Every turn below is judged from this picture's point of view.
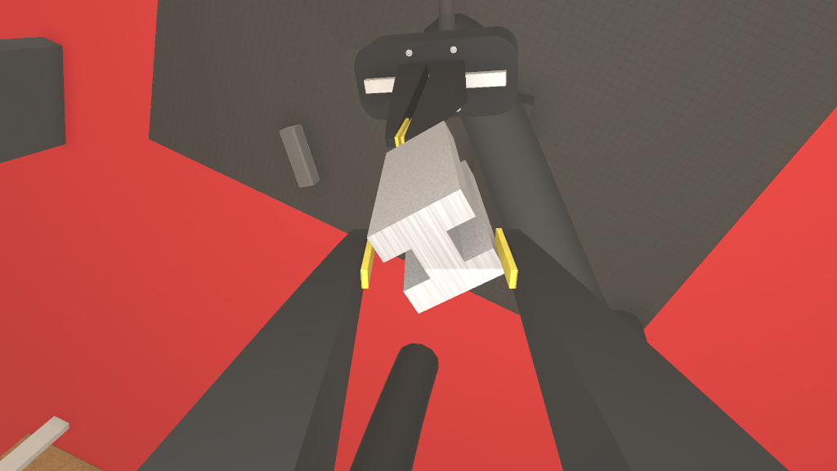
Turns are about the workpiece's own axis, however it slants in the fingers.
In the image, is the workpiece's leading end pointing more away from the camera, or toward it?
away
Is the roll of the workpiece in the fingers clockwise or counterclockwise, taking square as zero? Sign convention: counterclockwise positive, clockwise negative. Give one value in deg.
29
